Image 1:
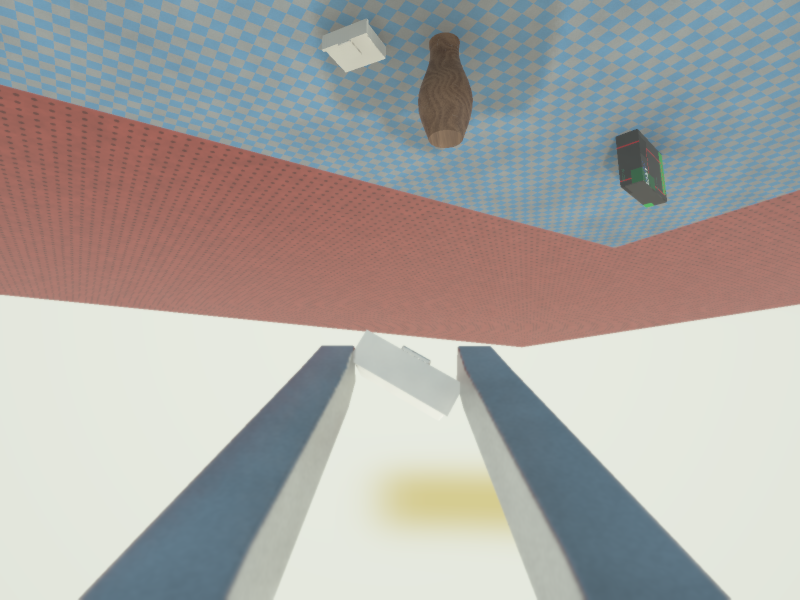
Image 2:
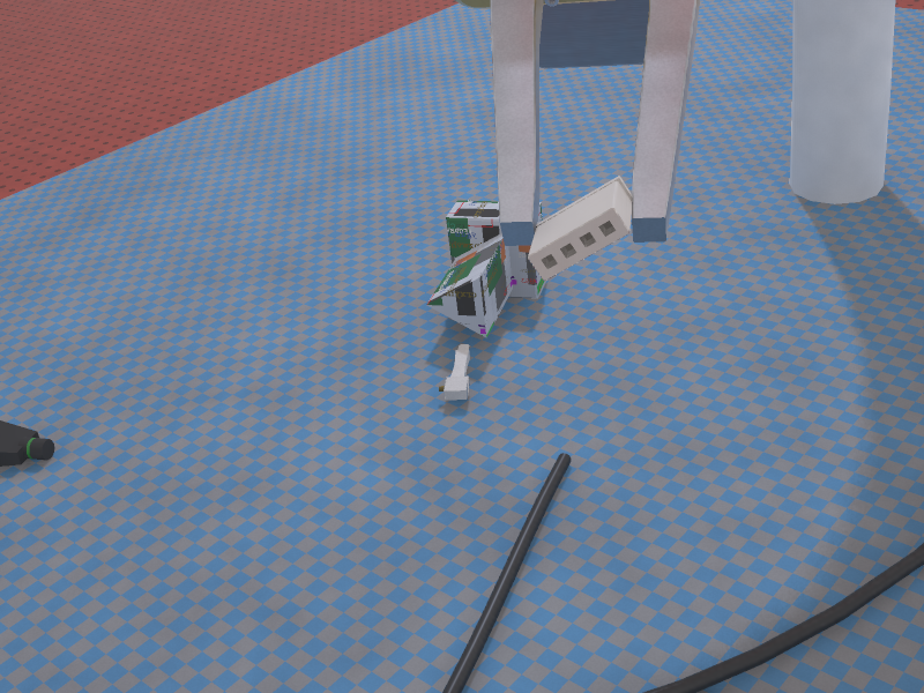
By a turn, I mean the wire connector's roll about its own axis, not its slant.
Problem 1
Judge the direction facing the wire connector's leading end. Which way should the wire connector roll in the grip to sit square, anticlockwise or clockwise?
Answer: clockwise

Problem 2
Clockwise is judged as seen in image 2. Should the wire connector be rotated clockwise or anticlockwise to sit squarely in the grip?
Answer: clockwise

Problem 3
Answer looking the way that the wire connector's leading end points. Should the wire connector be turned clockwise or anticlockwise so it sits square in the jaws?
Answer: anticlockwise
